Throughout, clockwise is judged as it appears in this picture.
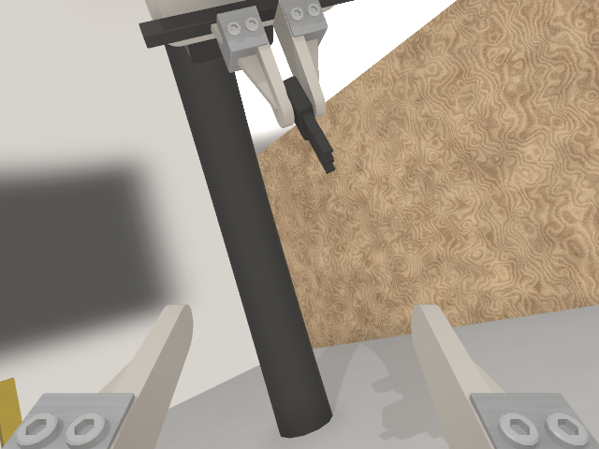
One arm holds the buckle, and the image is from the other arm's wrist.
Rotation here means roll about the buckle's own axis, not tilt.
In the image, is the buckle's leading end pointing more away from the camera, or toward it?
Toward

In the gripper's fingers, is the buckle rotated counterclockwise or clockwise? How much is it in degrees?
14° counterclockwise
